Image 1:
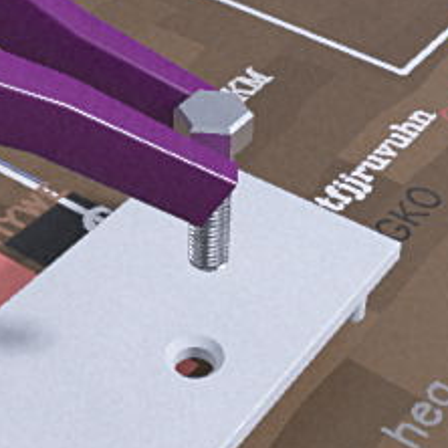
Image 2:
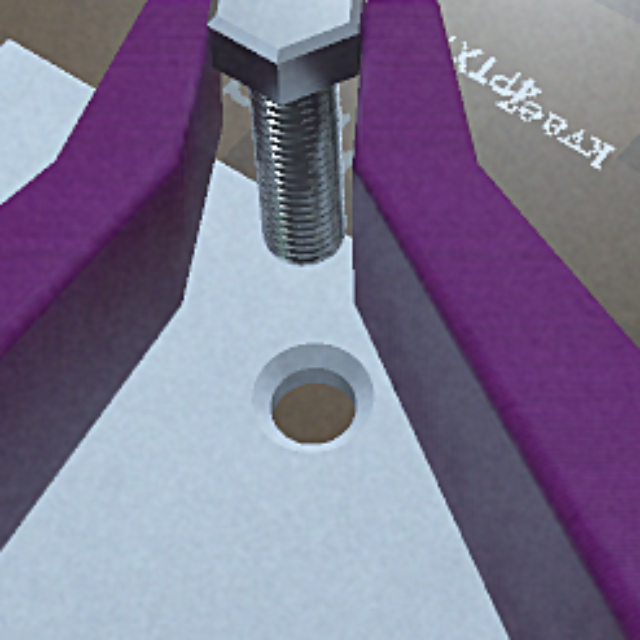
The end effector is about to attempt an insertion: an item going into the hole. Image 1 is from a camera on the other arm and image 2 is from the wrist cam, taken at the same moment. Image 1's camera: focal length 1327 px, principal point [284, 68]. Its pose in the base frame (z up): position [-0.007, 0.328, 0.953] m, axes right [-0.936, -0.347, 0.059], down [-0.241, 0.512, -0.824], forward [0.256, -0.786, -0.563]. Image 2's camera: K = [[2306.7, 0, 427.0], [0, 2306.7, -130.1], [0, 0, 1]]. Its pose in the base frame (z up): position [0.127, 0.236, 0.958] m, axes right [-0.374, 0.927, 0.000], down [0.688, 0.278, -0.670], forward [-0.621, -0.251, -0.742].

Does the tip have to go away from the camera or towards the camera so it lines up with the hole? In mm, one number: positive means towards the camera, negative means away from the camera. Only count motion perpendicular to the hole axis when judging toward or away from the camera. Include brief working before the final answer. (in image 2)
Image 2: tip at [304, 232], hole at [312, 397]
Image 1: tip at [208, 259], hole at [194, 356]
Let g be the gap along the axis, d the offset away from image 2's camera, and s the offset to the right in image 2
s ≈ 0.2 mm
In image 2 it looks 11.3 mm out along the axis: 0.49 g + 0.87 d = 11.3
In image 1 it looks 13.9 mm out along the axis: 0.69 g + 0.07 d - 0.72 s = 13.9
Solving: g = 20.2 mm, d = 1.6 mm
Final answer: 1.6
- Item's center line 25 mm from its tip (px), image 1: [213, 122]
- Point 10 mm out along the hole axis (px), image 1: [195, 309]
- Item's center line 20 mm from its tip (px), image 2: [291, 60]
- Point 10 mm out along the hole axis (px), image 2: [307, 328]
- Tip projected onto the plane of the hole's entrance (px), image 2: [314, 378]
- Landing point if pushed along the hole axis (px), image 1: [204, 357]
